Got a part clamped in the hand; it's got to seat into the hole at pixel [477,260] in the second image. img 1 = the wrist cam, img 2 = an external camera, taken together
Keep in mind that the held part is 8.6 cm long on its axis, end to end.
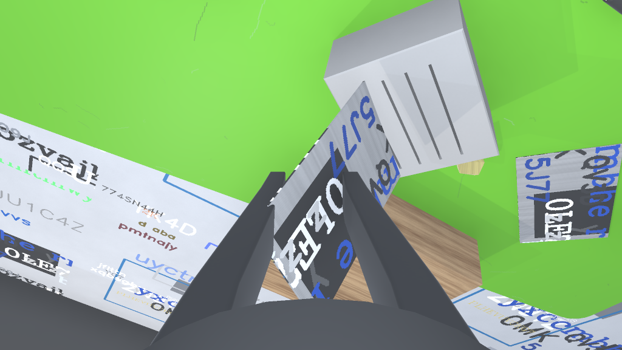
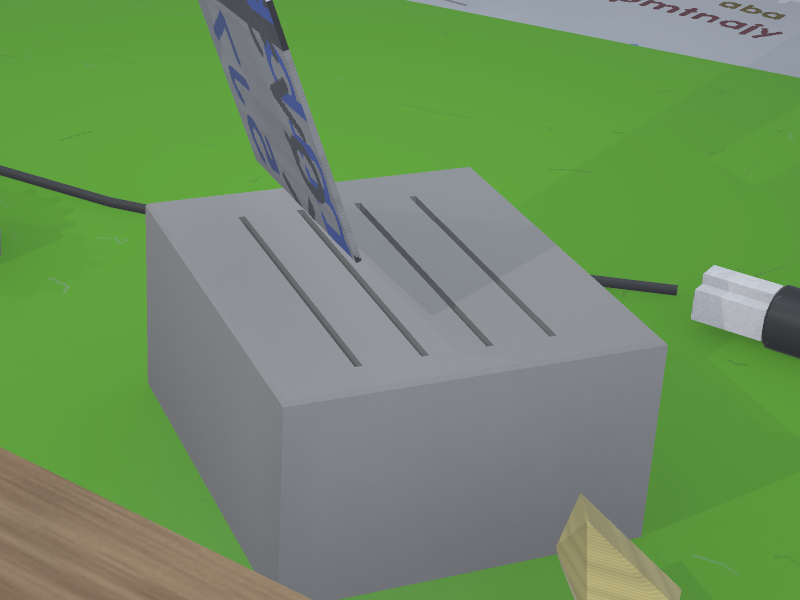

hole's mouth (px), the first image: x=447, y=113
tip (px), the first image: x=383, y=131
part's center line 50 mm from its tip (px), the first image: x=334, y=208
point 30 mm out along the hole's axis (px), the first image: x=451, y=158
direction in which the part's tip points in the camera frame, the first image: [0.48, -0.66, 0.57]
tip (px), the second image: x=304, y=207
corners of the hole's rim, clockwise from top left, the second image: x=411, y=199, x=418, y=198, x=553, y=332, x=546, y=333
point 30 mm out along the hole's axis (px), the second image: x=491, y=87
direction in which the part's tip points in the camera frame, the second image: [0.29, 0.85, 0.45]
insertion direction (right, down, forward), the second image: [-0.05, 0.89, 0.45]
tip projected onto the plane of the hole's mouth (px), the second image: x=303, y=263
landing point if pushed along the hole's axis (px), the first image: x=384, y=118
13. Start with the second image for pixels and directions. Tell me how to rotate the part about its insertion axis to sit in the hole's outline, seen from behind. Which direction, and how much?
Counterclockwise, 2 degrees
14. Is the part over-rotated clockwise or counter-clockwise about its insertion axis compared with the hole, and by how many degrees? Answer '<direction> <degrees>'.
clockwise 2
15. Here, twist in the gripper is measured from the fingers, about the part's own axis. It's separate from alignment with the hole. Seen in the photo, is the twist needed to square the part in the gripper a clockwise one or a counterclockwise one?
It's a clockwise twist.
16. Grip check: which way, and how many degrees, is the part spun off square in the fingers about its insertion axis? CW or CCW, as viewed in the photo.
CCW 27°
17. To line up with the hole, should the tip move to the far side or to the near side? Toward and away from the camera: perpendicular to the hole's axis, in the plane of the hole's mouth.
far side
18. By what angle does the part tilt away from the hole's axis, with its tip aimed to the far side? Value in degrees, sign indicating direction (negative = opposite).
1
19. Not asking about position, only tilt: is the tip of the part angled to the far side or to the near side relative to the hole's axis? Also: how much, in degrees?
far side, 1 degree
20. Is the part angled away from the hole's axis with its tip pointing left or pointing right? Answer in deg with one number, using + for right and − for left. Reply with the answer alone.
20
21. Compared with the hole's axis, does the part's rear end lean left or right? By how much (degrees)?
left, 20 degrees
